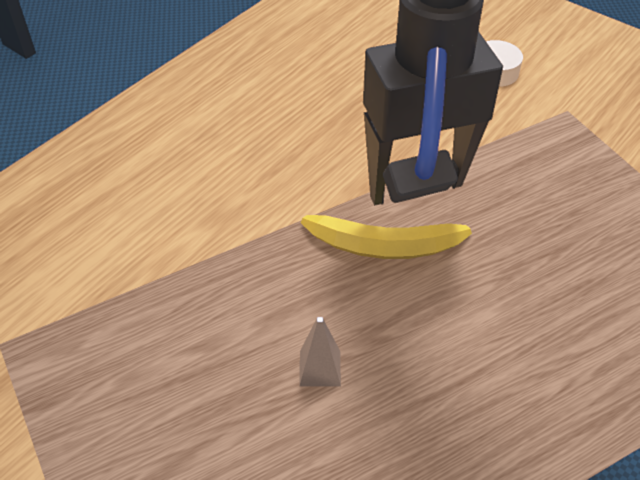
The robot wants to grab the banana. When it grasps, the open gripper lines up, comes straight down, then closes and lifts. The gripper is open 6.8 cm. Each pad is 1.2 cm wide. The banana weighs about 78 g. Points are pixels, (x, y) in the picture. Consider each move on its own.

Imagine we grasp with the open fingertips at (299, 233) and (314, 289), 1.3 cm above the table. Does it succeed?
No.

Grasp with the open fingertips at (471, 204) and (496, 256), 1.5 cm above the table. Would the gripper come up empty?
Yes

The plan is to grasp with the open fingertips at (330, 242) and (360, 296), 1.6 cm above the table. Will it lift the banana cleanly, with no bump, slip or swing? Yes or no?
No

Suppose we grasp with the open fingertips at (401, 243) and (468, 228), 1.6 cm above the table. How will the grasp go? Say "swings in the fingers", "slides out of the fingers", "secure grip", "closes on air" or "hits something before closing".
hits something before closing
